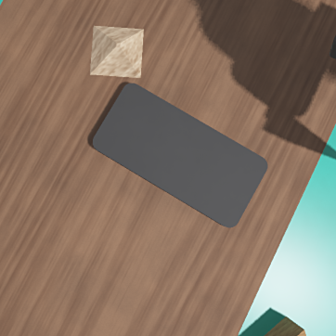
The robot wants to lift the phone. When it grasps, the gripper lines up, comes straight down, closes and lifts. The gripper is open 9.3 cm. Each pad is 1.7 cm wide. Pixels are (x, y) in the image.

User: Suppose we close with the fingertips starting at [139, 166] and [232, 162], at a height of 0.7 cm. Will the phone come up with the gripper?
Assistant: No.
